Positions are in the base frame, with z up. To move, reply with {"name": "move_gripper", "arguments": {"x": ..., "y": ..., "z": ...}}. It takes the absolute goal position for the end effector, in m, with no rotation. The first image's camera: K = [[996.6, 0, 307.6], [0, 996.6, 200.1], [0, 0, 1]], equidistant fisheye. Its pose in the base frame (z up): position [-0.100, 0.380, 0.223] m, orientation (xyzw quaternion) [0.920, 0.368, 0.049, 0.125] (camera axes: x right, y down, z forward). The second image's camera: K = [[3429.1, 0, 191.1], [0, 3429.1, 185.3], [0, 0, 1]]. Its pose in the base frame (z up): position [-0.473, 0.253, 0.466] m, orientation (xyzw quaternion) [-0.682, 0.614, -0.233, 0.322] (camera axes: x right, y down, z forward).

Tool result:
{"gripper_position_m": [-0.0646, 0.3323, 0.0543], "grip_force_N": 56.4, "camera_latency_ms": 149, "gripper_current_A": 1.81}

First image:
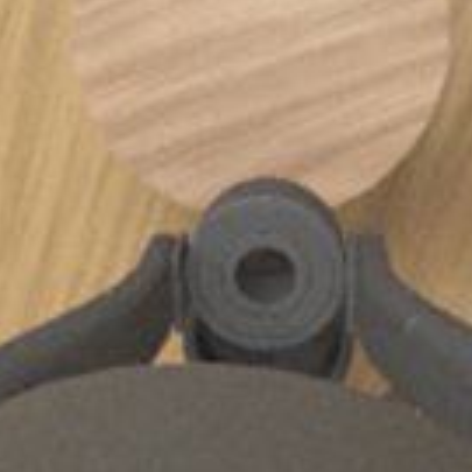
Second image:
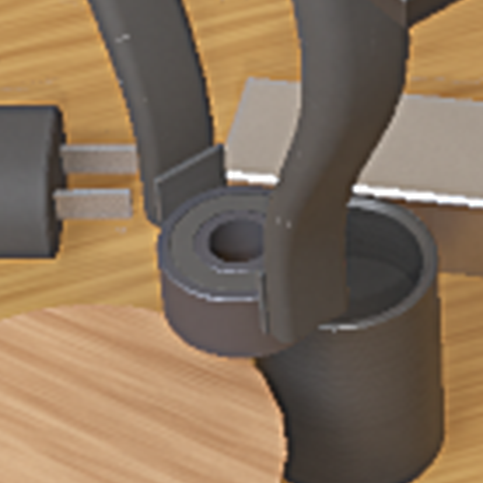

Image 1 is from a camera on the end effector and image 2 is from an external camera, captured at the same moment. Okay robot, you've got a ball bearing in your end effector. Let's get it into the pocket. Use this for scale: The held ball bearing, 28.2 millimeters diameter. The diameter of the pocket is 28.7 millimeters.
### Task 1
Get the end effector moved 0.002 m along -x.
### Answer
{"name": "move_gripper", "arguments": {"x": -0.0666, "y": 0.3323, "z": 0.0543}}

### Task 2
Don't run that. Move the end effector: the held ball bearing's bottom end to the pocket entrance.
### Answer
{"name": "move_gripper", "arguments": {"x": -0.0509, "y": 0.3172, "z": 0.0516}}
